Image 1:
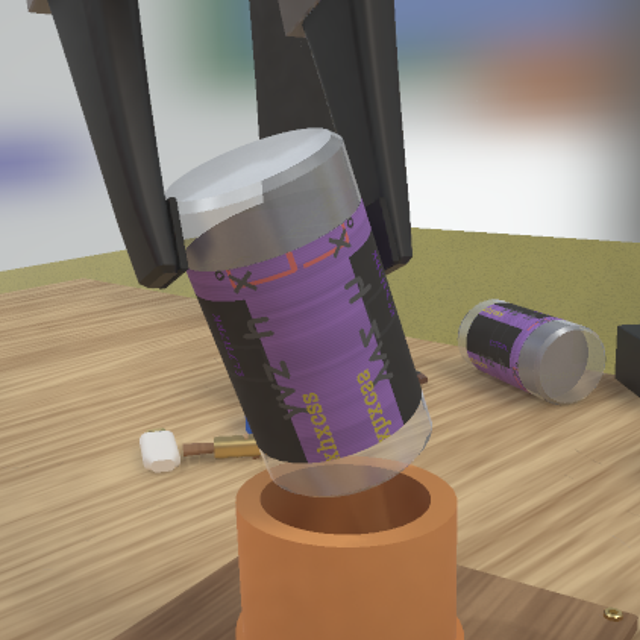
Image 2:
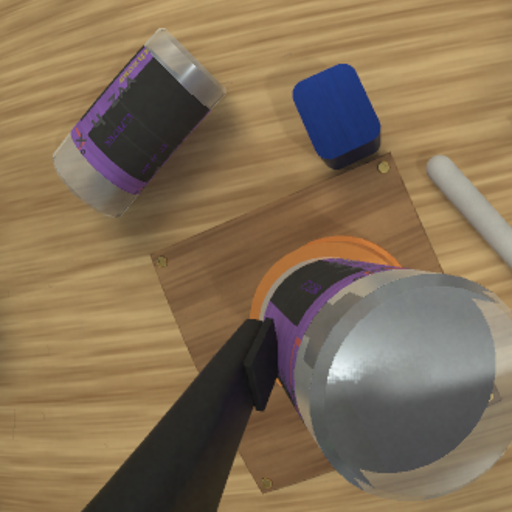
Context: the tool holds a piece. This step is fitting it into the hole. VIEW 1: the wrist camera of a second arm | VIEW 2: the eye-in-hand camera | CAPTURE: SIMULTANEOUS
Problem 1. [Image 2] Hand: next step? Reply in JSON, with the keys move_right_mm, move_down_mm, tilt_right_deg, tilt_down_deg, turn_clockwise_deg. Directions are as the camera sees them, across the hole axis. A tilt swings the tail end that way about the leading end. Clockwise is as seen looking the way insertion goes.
{"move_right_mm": 0.2, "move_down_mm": 2.8, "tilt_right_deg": -19, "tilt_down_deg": 0, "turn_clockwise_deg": 0}
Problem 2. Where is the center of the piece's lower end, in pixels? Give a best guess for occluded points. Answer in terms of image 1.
(349, 449)
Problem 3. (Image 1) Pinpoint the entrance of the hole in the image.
(344, 496)
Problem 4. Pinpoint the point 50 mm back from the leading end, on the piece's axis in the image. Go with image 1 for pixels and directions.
(286, 272)
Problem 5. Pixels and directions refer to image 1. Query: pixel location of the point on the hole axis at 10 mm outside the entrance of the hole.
(343, 459)
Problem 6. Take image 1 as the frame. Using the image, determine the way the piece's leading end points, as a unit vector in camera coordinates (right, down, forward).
[0.36, 0.85, 0.38]
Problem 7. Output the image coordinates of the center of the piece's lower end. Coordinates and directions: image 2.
(327, 325)
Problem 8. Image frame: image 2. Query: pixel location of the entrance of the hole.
(332, 326)
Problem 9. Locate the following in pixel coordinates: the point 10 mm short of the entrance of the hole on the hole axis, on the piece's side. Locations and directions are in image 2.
(329, 332)
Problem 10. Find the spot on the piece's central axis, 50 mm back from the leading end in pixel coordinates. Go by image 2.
(382, 362)
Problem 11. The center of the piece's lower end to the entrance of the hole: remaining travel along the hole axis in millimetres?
13.7 mm
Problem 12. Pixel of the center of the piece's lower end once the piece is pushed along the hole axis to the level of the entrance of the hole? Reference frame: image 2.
(331, 318)
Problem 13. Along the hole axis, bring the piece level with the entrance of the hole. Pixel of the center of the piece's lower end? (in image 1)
(351, 499)
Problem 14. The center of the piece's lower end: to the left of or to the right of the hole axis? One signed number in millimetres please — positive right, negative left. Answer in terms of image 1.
1.7
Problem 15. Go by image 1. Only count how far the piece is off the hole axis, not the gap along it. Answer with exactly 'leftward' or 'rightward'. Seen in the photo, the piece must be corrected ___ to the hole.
leftward
